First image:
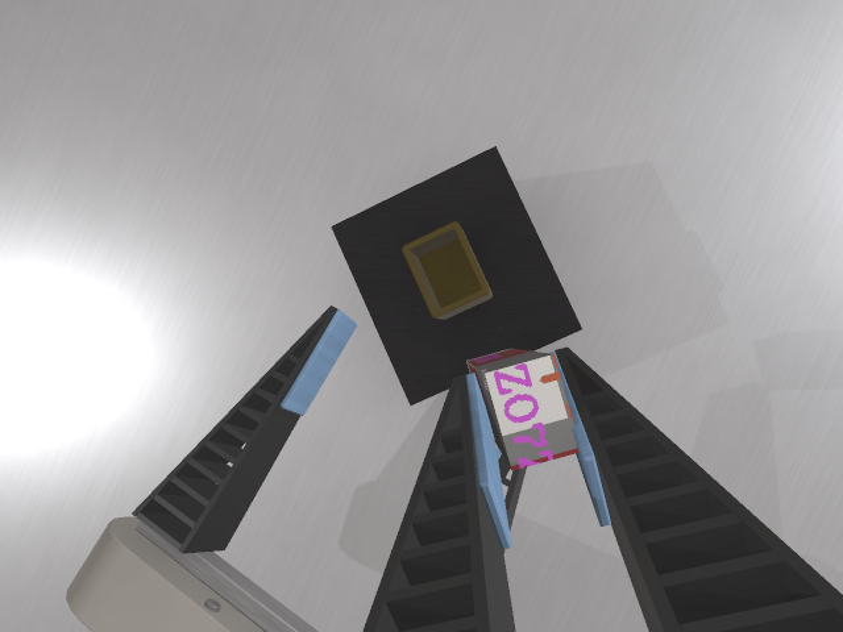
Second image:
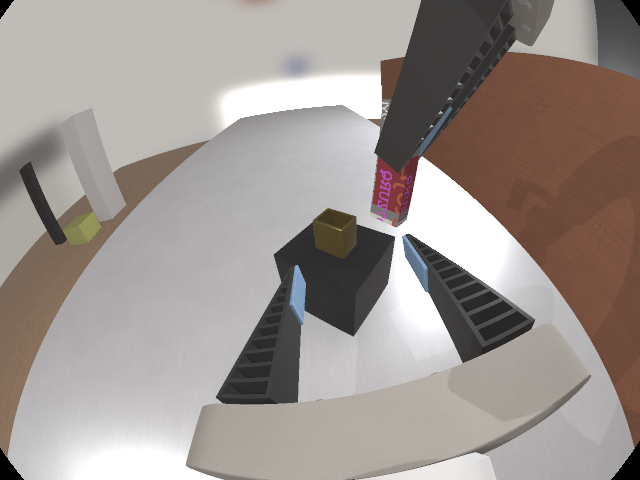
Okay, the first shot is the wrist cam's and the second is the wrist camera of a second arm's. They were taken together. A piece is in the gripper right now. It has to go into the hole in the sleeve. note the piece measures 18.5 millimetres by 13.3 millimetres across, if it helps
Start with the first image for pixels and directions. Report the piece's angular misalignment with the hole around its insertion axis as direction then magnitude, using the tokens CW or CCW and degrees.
CW 9
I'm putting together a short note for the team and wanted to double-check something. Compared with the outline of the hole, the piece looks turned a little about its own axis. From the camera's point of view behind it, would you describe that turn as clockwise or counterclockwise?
Clockwise
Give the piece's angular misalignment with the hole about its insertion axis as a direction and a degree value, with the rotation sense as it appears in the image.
clockwise 9 deg
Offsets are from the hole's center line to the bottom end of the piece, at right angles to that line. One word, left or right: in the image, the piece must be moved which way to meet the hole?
left
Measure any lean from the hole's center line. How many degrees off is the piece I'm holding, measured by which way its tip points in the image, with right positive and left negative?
-7°
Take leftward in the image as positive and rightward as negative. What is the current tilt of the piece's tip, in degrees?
7°
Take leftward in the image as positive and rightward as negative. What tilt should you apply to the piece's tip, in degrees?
-7°
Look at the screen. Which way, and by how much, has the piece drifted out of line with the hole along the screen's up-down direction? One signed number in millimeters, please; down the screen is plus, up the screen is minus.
+34.8 mm
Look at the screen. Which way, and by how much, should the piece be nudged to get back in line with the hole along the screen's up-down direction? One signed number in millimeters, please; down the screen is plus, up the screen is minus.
-34.8 mm
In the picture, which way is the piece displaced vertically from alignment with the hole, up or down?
Down
